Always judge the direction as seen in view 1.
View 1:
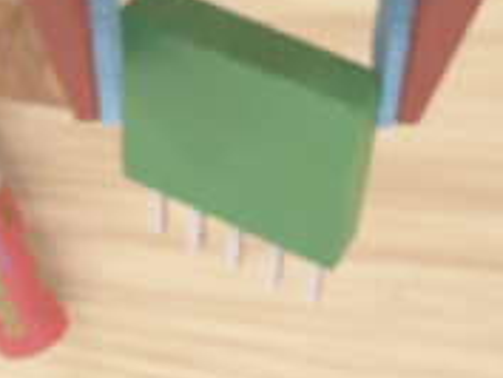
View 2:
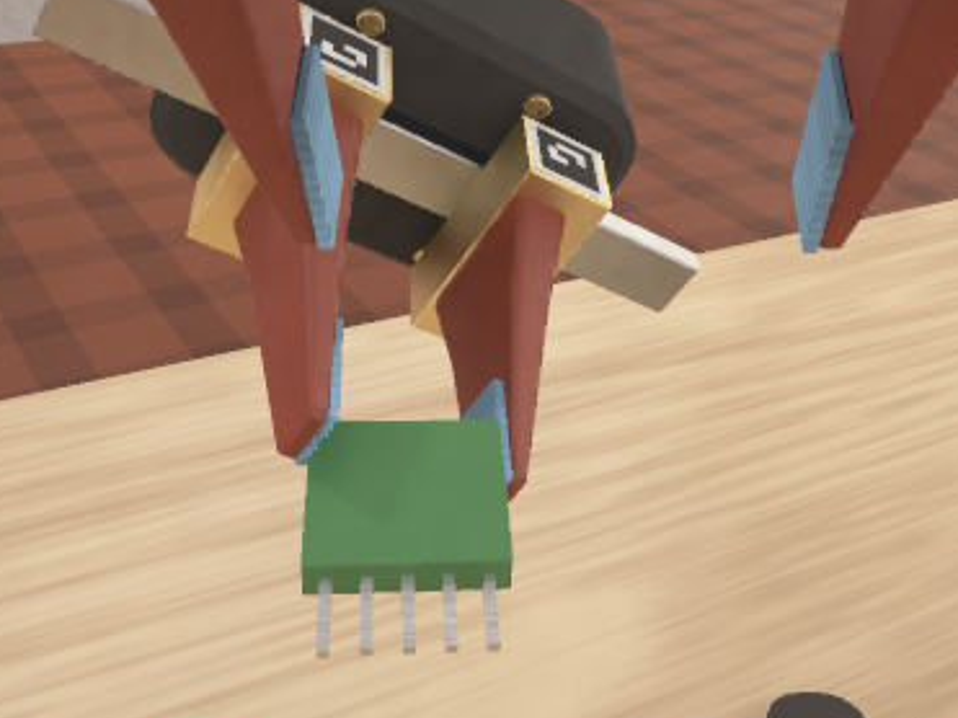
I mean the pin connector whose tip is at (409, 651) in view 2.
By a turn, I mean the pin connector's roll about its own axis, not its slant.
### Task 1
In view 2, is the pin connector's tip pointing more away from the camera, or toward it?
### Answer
toward
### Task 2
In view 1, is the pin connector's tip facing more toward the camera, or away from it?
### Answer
away
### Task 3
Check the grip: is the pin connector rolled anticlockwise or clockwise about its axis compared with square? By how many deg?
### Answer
clockwise, 28.3 deg
